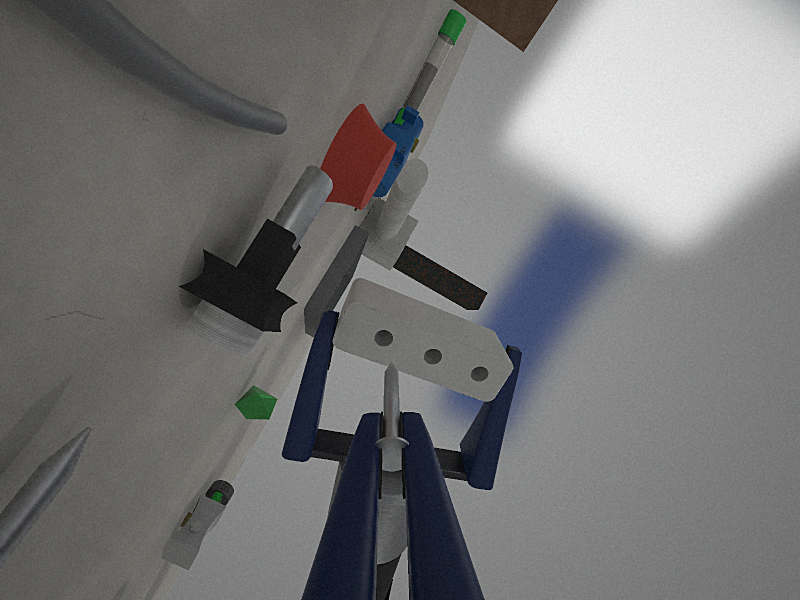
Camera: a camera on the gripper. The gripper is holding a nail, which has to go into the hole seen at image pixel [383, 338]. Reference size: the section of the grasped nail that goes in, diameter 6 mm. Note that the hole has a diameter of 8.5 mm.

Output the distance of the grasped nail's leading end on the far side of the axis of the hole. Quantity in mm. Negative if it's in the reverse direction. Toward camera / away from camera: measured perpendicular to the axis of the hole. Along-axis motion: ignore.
9.5
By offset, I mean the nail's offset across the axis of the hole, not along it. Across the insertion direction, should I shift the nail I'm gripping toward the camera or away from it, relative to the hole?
I should shift it toward the camera.
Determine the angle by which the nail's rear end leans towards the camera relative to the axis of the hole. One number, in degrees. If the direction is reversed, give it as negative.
1.7
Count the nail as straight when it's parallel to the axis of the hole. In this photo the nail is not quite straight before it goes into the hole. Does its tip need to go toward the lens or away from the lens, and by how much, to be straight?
Toward the lens, 1.7°
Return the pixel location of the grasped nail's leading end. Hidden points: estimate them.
(391, 362)
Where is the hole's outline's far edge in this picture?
(383, 346)
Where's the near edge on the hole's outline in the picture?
(383, 330)
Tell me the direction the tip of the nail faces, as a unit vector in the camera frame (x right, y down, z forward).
[-0.03, -0.36, 0.93]
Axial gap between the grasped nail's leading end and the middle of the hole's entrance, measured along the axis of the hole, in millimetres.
5.3 mm
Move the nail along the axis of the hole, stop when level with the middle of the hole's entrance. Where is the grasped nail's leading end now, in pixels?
(391, 356)
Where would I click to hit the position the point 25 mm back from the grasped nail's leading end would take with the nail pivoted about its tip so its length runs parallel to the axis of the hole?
(391, 397)
